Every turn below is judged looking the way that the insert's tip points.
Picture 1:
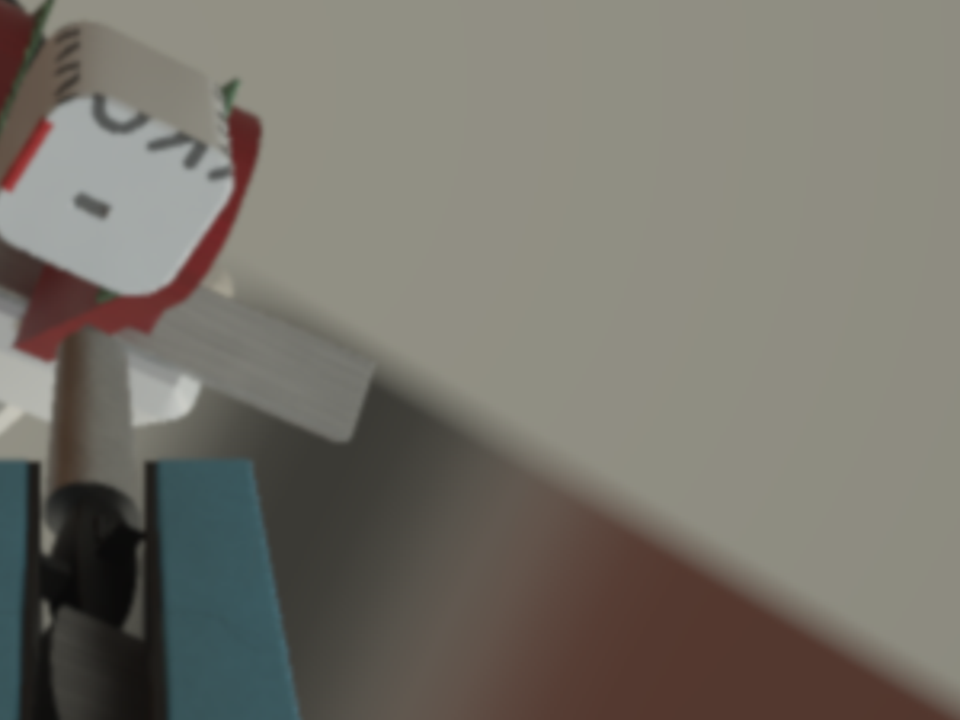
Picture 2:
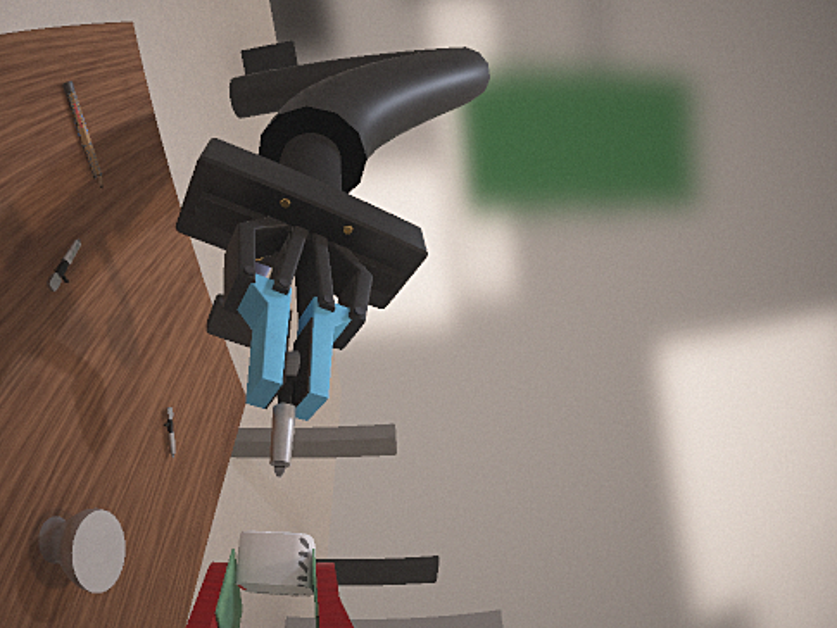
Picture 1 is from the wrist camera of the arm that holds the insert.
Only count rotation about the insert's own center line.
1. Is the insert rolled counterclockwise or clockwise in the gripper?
Clockwise
